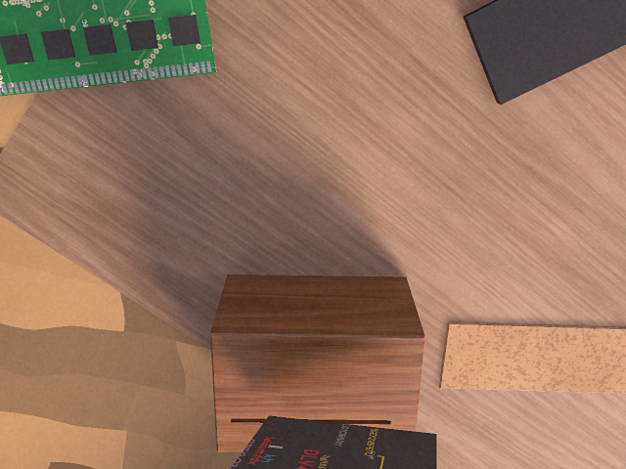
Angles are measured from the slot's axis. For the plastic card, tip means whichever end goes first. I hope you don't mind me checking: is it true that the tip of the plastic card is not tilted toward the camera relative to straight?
Yes
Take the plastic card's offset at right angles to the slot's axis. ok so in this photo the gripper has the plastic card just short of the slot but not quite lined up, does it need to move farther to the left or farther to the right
farther to the left
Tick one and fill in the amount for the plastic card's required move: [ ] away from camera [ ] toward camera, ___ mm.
Away from camera, 7.1 mm
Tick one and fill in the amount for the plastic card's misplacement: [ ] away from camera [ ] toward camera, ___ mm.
Toward camera, 7.1 mm
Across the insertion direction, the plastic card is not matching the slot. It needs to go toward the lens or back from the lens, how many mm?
Back from the lens, 7.1 mm.
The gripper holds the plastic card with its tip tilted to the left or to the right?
The tip is tilted to the right.
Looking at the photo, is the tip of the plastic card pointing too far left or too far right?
It's pointing too far right.
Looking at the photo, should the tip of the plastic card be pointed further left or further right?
It should be pointed further left.
